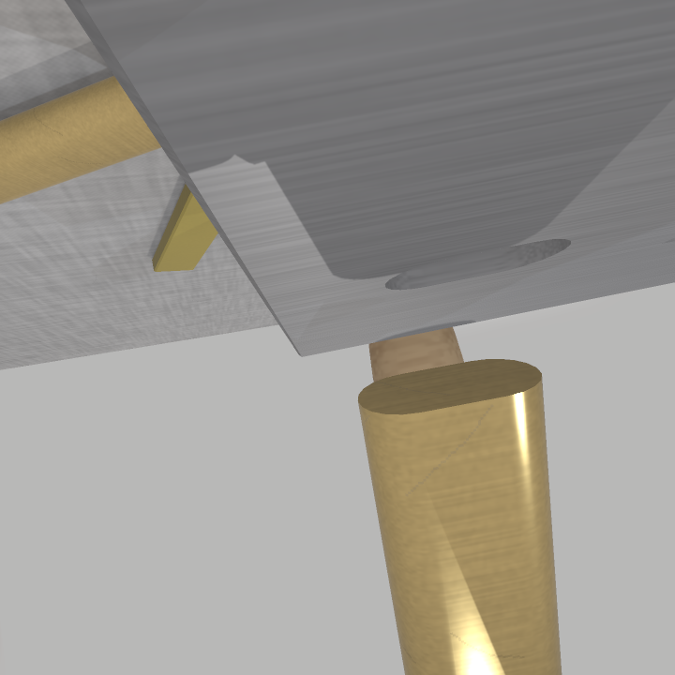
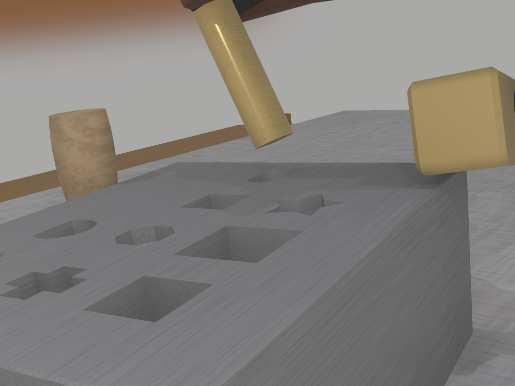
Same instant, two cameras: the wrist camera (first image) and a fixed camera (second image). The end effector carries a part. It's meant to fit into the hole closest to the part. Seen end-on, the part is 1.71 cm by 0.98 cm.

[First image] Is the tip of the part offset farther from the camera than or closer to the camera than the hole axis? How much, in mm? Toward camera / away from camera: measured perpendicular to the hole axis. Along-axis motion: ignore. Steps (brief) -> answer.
The first image: leading end at (447, 384), hole at (475, 266)
The second image: leading end at (274, 140), hole at (270, 175)
Let g be the gap along the axis, d the offset away from the first image's camera, and s the offset to the right in the first image
s ≈ -5.0 mm
In the first image it looks 9.9 mm out along the axis: 0.98 g + 0.2 d + 0.01 s = 9.9
In the second image it looks 2.8 mm across the axis (right is positive): -0.97 d - 0.26 s = 2.8
Solving: g = 10.5 mm, d = -1.5 mm
=> closer, 1.5 mm
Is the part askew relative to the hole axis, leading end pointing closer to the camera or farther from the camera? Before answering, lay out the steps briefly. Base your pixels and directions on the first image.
If it were straight, the part would be seen about 91° from end-on
It's seen about 112° from end-on
Its tail end leans 112 - 91 = 21° farther from the camera, so its leading end points closer to the camera
=> closer
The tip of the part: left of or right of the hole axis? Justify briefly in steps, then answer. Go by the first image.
Leading end at (447, 384), hole at (475, 266)
Gap along the axis ≈ 10.5 mm
Pushed straight in, it lands at (423, 276)
Its miss has a component of 53.7 px left
Scale that way ≈ 10.71 px/mm
Offset = 53.7 / 10.71 = 5.0 mm
=> left
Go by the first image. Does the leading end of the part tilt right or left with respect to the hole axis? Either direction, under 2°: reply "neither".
right
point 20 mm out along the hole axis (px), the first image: (526, 474)
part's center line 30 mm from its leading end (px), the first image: (478, 639)
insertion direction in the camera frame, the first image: [-0.20, -0.97, 0.12]
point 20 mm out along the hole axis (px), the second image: (263, 114)
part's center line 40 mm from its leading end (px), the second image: (223, 29)
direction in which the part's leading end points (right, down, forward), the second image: [0.42, 0.91, 0.01]
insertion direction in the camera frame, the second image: [0.11, 0.97, 0.23]
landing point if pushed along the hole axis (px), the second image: (278, 172)
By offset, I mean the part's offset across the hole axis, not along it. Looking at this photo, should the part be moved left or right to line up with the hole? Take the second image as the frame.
It should be moved left.
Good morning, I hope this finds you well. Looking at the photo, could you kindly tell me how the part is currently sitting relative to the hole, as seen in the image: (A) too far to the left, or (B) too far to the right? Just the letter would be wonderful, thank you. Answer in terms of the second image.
B
